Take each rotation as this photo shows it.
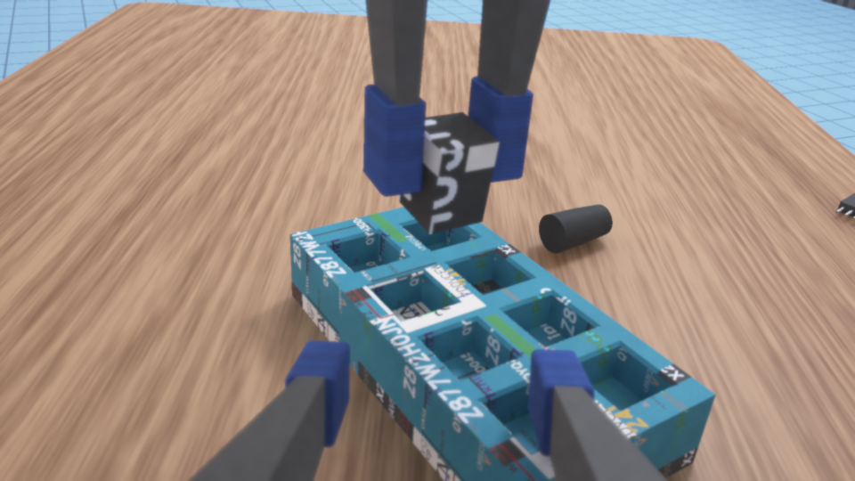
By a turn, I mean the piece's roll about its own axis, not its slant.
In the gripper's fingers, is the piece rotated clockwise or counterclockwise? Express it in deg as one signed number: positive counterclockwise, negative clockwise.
8
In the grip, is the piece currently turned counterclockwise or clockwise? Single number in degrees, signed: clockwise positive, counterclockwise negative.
-8
